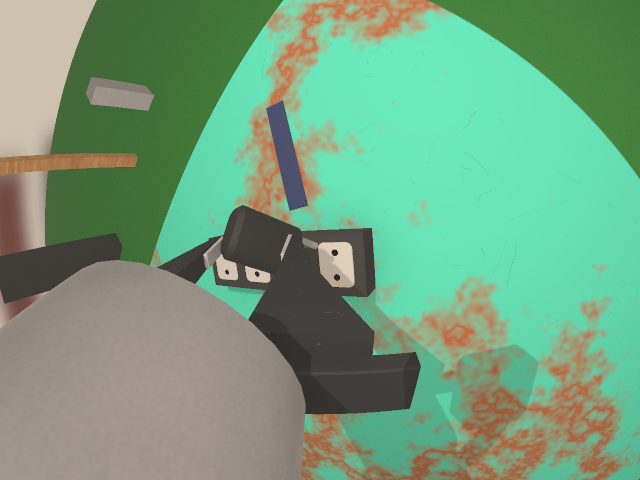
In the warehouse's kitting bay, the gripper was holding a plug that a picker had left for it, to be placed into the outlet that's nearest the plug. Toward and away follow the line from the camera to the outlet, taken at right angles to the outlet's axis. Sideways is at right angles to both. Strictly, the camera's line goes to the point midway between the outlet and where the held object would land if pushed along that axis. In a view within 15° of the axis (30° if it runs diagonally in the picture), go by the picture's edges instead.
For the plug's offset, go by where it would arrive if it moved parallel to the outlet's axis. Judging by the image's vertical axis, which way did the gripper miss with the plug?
Up
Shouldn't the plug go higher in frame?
No
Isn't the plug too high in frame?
Yes
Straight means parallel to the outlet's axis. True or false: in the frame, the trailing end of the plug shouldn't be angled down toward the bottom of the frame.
False
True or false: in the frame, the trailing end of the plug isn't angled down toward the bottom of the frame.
True
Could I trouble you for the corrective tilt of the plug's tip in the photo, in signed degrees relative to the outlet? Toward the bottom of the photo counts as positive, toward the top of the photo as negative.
-36.0°
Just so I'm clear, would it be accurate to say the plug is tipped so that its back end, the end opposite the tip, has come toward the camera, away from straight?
No
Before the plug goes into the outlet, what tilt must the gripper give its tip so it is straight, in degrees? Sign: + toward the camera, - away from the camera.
-11.8°
